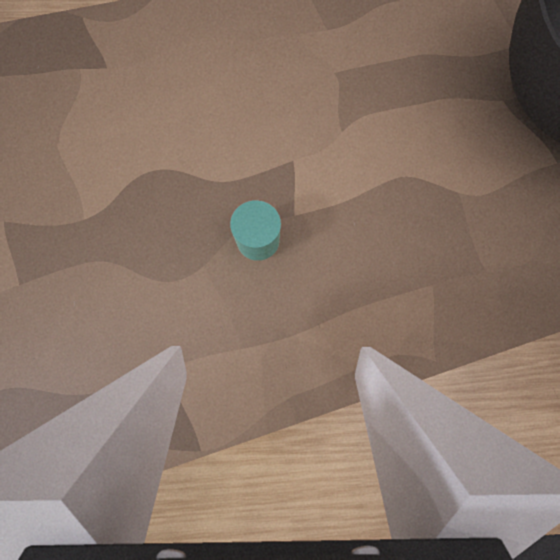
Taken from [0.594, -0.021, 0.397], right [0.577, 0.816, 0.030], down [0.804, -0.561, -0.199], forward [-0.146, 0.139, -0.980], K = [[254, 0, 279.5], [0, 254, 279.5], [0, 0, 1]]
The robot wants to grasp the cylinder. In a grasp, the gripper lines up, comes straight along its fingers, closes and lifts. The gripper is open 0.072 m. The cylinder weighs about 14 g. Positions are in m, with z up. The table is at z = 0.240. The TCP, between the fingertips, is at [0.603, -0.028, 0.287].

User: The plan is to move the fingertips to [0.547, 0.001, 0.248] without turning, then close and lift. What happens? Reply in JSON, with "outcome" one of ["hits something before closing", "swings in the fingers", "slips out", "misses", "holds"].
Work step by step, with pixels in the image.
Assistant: Open fingertips: [198, 245] and [316, 247]
Their height above the table: 0.008 m
Way in: clear.
The fingers overlap it by 0.018 m from their tips.
Width at the pads: 0.026 m
Once gripped, the pads press on it about 5° from head-on.
Weight: about 14 g
Center of mass: [257, 232]
The pads can hold that.
Answer: {"outcome": "holds"}

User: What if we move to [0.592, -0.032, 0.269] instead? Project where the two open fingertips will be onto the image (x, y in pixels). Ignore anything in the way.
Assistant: [176, 341] and [323, 342]

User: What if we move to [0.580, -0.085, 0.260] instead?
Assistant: [77, 384] and [223, 384]
